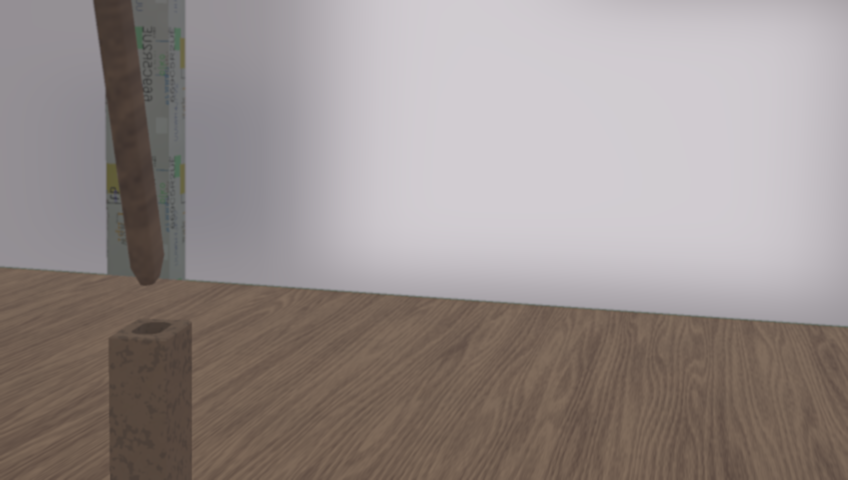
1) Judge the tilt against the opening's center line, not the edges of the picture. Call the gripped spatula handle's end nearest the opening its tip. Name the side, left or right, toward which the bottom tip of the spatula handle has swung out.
right

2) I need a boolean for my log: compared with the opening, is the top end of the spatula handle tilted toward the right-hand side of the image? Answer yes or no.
no

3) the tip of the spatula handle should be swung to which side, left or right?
left

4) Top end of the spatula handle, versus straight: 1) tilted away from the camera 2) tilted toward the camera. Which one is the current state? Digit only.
2
